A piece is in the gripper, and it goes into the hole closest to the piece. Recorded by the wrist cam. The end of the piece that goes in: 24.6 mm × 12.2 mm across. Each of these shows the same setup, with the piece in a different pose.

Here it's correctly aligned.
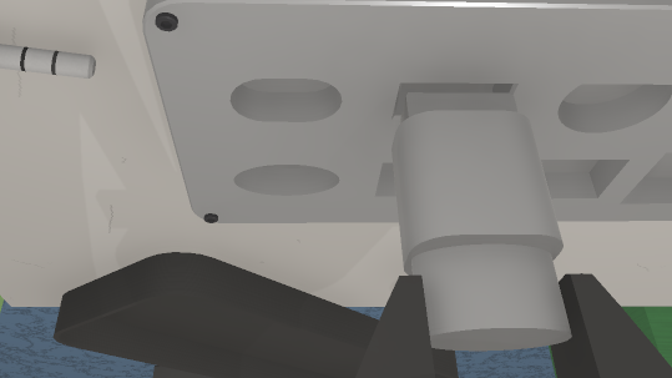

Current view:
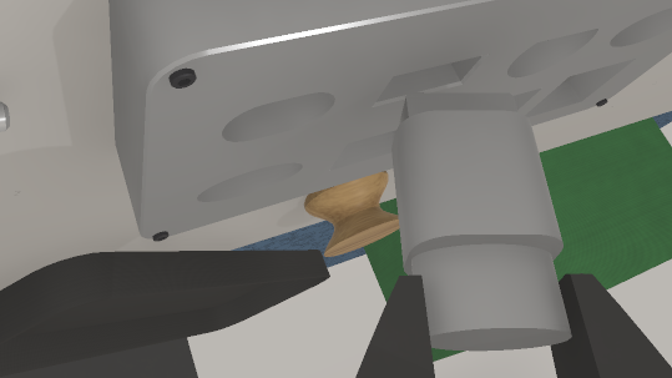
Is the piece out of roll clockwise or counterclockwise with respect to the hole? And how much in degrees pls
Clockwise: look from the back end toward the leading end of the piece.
counterclockwise, 11°

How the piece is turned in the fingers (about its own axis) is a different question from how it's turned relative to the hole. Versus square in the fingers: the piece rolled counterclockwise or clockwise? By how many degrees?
0°

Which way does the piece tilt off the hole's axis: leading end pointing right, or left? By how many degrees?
right, 14°

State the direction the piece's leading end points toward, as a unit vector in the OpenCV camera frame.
[-0.03, -0.80, 0.60]

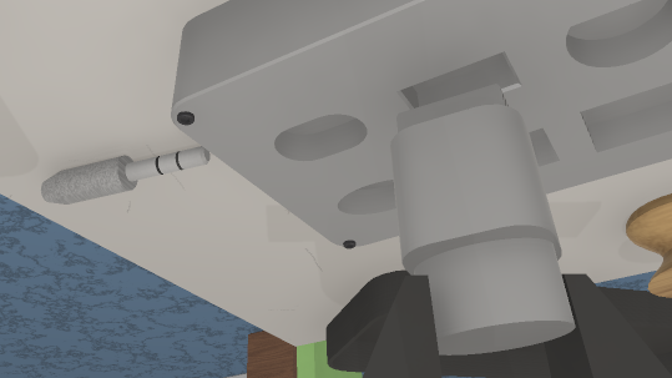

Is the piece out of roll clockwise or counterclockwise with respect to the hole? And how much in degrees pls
clockwise, 3°

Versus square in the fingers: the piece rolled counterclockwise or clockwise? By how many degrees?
counterclockwise, 29°

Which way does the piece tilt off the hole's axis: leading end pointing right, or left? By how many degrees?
right, 1°

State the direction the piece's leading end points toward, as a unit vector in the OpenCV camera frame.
[-0.02, -0.77, 0.64]

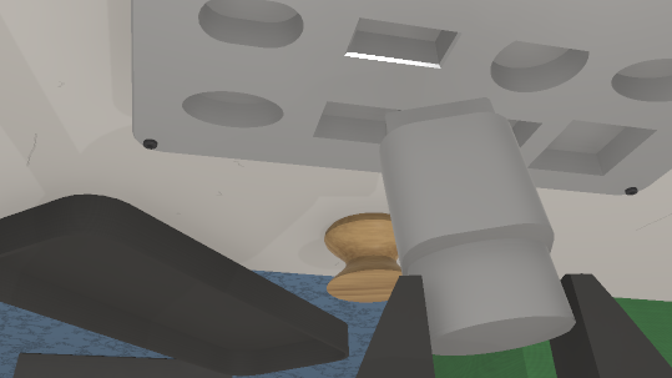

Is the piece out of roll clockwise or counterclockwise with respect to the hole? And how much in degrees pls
counterclockwise, 20°

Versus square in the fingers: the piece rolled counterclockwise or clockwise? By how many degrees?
counterclockwise, 9°

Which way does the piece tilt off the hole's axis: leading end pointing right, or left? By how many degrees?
left, 6°

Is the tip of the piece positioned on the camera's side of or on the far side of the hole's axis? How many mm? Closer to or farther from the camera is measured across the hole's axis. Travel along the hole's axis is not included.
far side, 3.3 mm

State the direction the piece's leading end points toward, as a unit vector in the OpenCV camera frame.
[-0.11, -0.72, 0.69]

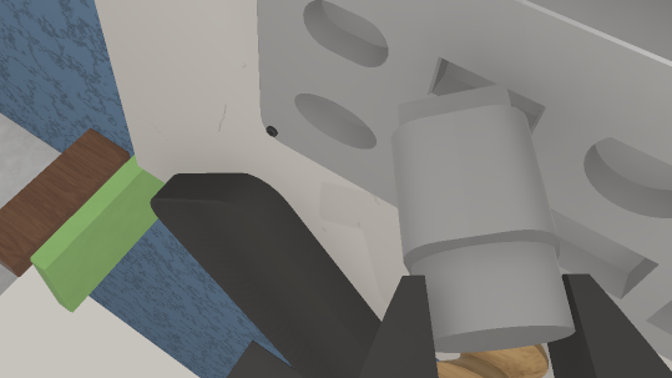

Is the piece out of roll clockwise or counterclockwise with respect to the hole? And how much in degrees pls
counterclockwise, 20°

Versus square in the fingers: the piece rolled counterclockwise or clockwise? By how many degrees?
counterclockwise, 20°

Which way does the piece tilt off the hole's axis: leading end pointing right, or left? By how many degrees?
left, 34°

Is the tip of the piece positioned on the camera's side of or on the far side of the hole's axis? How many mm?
camera's side, 1.9 mm

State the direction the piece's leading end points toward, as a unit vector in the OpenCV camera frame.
[-0.03, -0.80, 0.60]

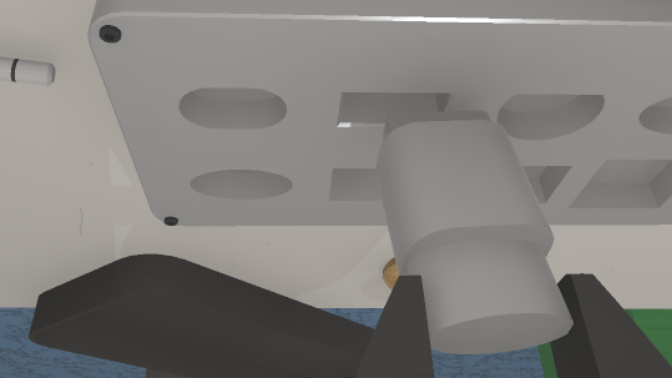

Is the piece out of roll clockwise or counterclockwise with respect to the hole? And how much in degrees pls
clockwise, 2°

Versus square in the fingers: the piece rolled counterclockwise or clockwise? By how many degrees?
clockwise, 2°

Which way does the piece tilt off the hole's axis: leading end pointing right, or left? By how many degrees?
left, 7°

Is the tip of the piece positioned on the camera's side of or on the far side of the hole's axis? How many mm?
far side, 3.2 mm

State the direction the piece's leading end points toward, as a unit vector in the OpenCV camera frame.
[-0.12, -0.67, 0.73]

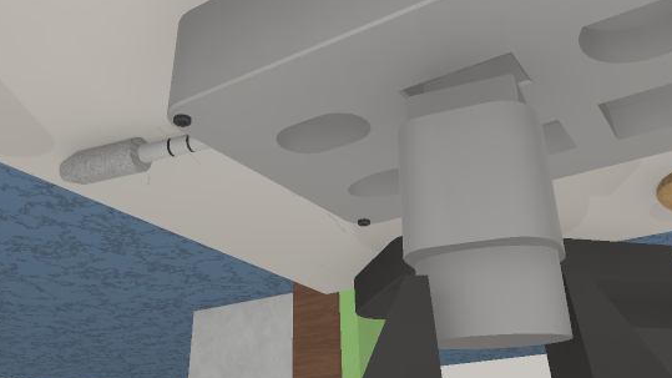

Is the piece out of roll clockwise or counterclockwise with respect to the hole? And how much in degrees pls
clockwise, 7°

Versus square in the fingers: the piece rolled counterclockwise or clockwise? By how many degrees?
counterclockwise, 29°

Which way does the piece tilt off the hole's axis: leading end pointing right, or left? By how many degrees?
right, 2°

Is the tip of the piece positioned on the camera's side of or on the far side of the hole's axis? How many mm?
far side, 0.4 mm

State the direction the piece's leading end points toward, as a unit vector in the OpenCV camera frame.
[0.01, -0.86, 0.51]

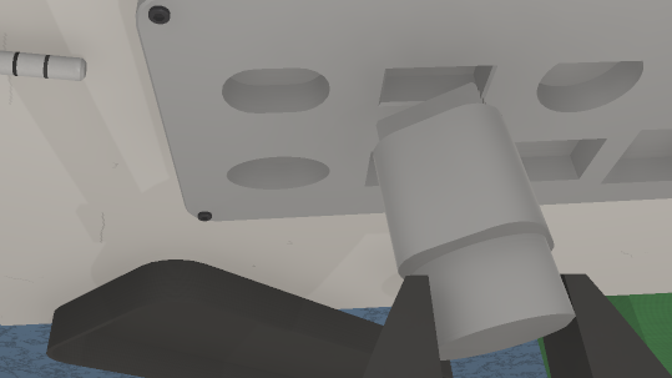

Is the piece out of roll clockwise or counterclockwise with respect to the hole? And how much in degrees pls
counterclockwise, 30°

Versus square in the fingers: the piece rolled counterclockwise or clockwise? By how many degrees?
counterclockwise, 30°

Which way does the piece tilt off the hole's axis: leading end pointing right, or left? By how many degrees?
left, 3°

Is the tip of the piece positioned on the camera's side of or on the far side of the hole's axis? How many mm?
camera's side, 0.8 mm

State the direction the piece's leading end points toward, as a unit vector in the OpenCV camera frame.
[-0.13, -0.76, 0.64]
